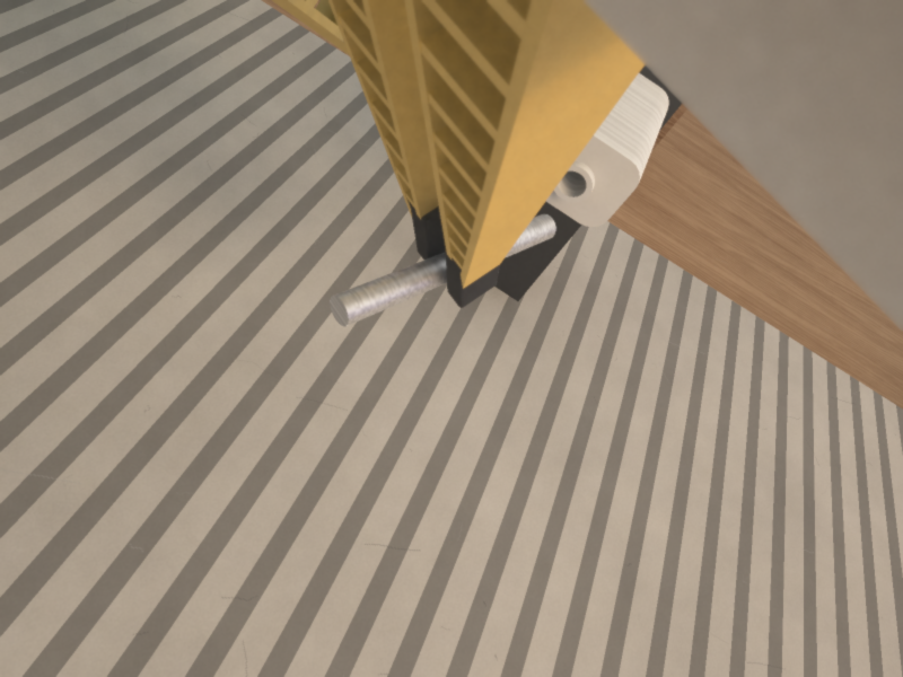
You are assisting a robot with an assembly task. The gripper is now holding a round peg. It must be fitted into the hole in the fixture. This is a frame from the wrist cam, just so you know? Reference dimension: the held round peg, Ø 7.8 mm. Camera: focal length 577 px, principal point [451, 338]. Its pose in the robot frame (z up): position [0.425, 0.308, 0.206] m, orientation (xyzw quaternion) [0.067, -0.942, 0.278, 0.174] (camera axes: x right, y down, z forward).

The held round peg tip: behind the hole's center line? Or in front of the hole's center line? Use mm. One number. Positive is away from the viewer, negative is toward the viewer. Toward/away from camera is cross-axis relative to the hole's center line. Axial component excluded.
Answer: 12.9

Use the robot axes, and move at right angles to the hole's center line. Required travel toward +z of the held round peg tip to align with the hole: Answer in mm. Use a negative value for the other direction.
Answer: 12.9

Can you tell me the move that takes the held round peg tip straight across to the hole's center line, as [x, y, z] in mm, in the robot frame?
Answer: [0.6, -0.3, 12.9]

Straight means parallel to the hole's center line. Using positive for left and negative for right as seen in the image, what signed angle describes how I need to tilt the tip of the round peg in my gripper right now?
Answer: 26°

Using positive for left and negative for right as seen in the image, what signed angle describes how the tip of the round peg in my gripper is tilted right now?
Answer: -26°

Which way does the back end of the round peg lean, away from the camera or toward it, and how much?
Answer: Toward the camera, 3 degrees.

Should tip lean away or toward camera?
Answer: toward
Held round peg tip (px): [545, 226]
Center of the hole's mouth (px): [572, 184]
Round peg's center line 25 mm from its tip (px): [489, 249]
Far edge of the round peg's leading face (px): [540, 235]
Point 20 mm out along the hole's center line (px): [552, 220]
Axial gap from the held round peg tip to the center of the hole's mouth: 7.0 mm
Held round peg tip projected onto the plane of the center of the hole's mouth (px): [552, 214]
